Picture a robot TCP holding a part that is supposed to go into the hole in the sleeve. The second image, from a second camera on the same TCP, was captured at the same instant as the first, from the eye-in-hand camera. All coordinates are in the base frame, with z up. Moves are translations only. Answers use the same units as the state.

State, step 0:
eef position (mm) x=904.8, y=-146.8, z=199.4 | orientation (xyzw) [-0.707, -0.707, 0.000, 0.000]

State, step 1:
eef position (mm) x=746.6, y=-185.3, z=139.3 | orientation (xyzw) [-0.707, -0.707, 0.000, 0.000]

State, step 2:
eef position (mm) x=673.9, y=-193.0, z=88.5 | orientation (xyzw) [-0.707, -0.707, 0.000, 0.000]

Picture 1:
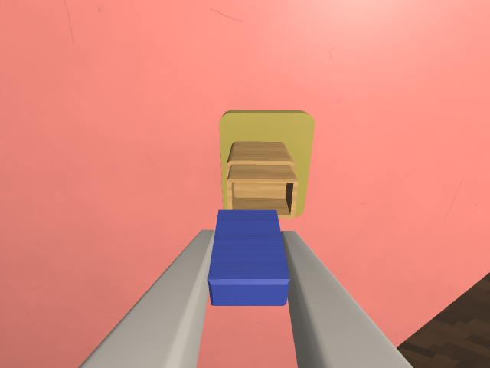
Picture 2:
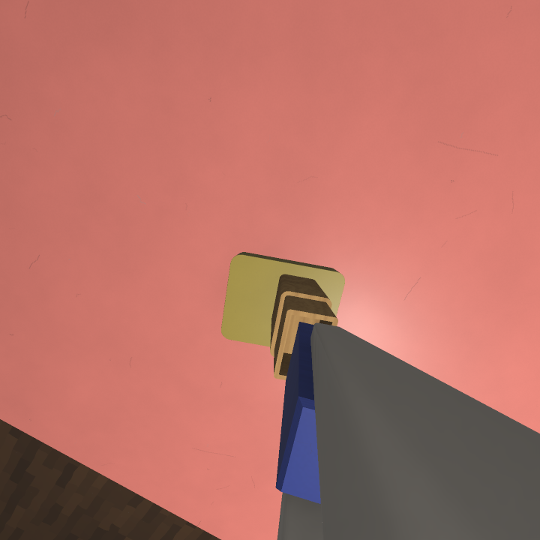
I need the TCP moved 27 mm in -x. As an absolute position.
x=646.9, y=-193.0, z=88.5
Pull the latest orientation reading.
[-0.707, -0.707, 0.000, 0.000]
